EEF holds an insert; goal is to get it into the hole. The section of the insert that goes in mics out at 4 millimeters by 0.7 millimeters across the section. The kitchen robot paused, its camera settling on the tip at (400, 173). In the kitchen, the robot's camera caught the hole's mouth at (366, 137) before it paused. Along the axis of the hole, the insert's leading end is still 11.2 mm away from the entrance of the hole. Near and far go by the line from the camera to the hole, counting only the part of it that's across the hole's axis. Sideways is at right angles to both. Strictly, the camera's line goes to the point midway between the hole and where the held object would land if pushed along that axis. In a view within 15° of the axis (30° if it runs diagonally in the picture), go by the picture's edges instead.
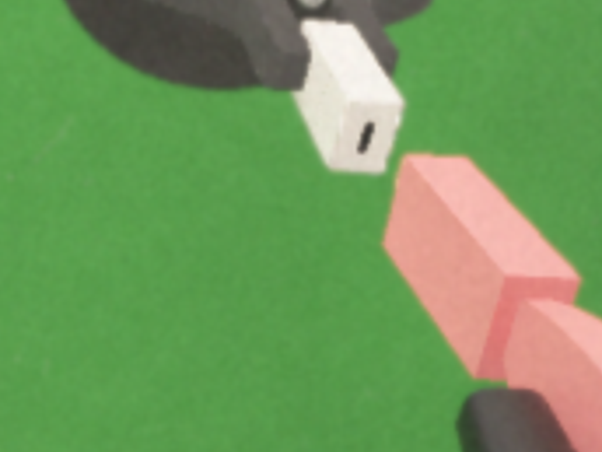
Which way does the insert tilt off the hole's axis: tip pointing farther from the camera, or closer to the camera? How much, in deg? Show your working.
If it were straight, the insert would be seen about 36° from end-on
It's seen about 33° from end-on
Its back end leans 36 - 33 = 3° closer to the camera, so its tip points farther from the camera
Answer: 3° farther
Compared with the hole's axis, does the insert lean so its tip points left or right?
Left
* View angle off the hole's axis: 34°
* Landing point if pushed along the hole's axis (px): (373, 126)
